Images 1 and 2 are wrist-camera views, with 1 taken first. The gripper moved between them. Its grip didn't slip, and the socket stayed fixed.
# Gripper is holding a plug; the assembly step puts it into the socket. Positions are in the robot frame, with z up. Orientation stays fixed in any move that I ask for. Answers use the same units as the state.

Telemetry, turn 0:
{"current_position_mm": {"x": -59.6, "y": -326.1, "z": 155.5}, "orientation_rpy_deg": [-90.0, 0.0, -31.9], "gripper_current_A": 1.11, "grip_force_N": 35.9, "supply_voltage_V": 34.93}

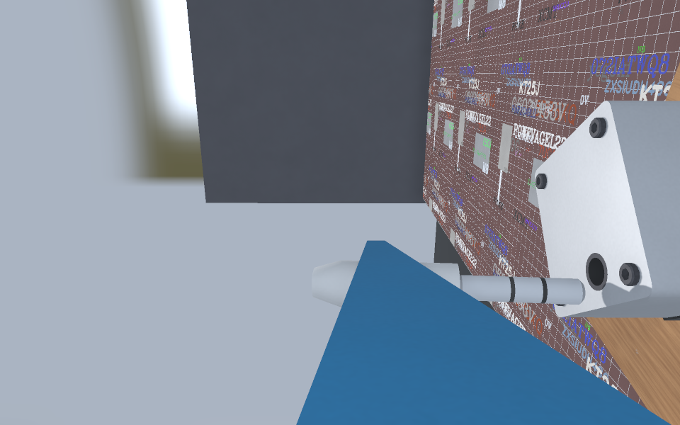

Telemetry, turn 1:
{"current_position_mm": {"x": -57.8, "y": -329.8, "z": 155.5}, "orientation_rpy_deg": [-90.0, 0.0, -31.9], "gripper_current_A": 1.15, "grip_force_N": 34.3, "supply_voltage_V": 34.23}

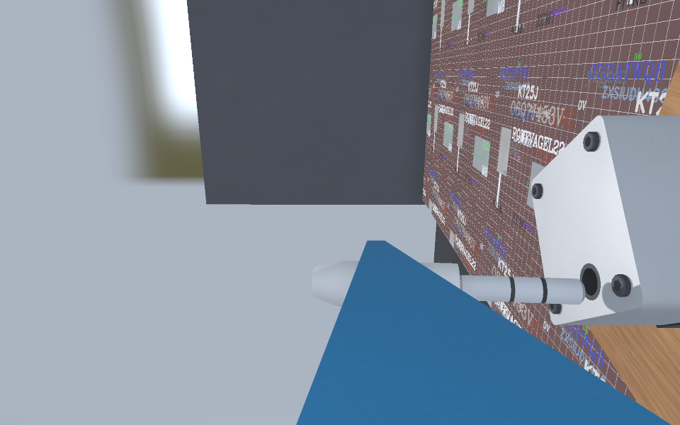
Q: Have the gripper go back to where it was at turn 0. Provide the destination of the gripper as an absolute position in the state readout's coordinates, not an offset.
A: {"x": -59.6, "y": -326.1, "z": 155.5}

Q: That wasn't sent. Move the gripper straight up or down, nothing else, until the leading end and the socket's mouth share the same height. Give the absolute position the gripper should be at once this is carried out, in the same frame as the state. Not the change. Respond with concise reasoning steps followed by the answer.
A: Now at {"x": -57.8, "y": -329.8, "z": 155.5}
Move by {"x": 0.0, "y": 0.0, "z": -5.1}
x: -57.8 + 0.0 = -57.8
y: -329.8 + 0.0 = -329.8
z: 155.5 - 5.1 = 150.4
Answer: {"x": -57.8, "y": -329.8, "z": 150.4}
